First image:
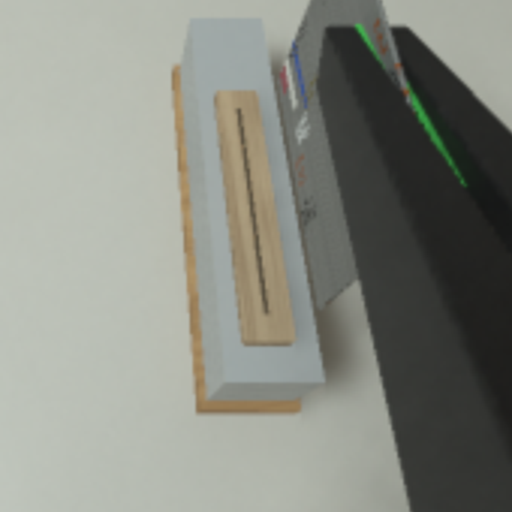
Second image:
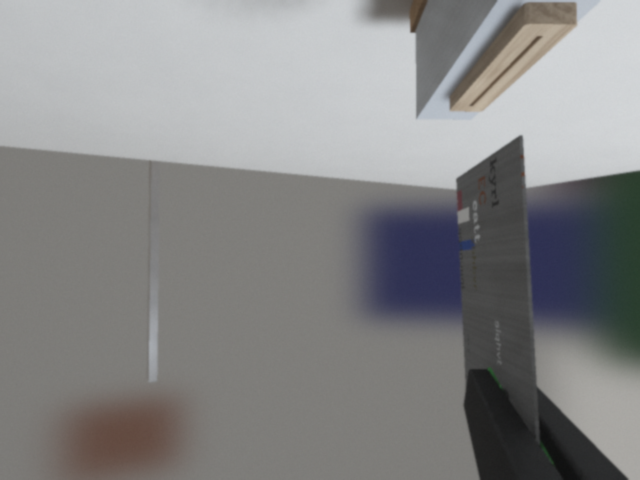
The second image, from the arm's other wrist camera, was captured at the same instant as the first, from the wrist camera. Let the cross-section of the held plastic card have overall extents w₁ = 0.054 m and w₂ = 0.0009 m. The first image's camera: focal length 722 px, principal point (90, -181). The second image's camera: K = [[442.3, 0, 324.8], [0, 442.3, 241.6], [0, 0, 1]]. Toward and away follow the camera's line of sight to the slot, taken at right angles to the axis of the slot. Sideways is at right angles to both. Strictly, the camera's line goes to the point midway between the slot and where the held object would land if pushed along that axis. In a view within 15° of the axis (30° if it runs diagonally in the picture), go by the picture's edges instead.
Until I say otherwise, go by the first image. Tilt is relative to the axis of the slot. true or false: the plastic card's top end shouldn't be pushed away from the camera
false
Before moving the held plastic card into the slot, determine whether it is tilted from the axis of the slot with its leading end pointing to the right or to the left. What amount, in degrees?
right, 0.3°
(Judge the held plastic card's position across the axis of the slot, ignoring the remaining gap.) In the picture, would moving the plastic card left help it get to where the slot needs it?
Yes
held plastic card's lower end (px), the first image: (297, 184)
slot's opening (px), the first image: (251, 202)
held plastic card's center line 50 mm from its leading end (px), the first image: (341, 112)
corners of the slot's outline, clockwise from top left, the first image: (237, 111), (241, 111), (268, 309), (264, 309)
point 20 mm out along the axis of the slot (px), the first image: (263, 179)
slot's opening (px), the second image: (498, 78)
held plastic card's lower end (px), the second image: (483, 160)
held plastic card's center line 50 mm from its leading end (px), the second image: (490, 322)
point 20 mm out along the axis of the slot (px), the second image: (499, 139)
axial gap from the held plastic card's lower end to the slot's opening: 28 mm
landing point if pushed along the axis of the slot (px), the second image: (482, 73)
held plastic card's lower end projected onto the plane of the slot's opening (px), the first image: (277, 216)
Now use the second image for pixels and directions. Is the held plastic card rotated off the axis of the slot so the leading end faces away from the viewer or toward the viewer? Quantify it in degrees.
away, 0.8°
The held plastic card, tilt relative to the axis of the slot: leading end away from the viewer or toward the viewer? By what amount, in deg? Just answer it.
away, 0.8°
